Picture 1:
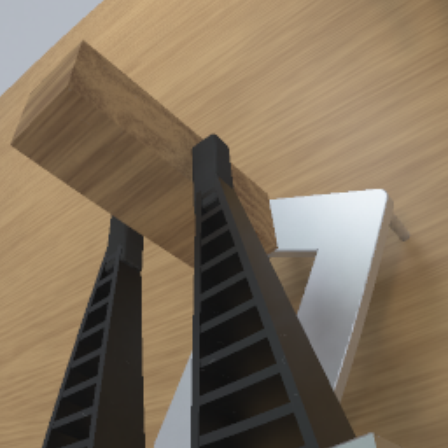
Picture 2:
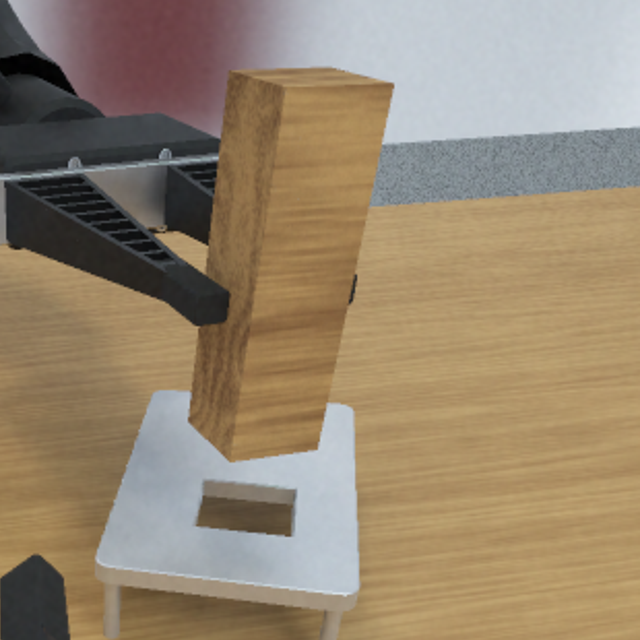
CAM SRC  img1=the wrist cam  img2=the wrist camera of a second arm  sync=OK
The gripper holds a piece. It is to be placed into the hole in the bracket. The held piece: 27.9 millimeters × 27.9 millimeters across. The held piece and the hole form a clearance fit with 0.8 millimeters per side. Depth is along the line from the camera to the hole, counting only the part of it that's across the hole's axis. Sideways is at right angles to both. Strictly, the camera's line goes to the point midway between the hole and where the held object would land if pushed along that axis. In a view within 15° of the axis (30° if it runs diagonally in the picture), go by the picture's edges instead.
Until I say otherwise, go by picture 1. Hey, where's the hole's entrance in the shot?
(277,282)

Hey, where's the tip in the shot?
(243,238)

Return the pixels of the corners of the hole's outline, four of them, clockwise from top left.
(262,250), (316,250), (294,318), (239,312)

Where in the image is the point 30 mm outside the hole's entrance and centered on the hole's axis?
(231,246)

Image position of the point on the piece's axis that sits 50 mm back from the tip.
(146,165)

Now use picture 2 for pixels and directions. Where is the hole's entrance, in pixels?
(246,506)

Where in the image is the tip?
(251,435)

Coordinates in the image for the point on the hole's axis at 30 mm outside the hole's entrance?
(258,418)

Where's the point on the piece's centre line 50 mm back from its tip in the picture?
(279,259)

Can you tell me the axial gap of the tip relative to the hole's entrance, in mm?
26.9 mm

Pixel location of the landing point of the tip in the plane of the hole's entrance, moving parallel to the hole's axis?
(240,514)

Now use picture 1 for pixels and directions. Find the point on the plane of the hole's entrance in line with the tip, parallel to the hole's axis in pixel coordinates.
(283,271)

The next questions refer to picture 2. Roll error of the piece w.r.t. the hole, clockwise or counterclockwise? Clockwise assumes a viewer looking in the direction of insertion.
Counterclockwise

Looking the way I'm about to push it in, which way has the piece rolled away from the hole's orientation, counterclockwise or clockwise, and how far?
Counterclockwise, 31°.

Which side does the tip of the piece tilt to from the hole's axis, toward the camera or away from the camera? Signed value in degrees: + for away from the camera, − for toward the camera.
-1

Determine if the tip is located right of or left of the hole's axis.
Left

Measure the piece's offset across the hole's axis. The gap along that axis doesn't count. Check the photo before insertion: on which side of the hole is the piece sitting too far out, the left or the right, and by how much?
The left, 1.4 mm

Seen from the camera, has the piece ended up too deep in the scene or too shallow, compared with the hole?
Too shallow

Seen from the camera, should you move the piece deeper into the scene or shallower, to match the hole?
Deeper

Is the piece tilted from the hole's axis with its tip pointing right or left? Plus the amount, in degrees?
Left, 2°

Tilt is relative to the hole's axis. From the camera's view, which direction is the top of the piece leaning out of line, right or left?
Right
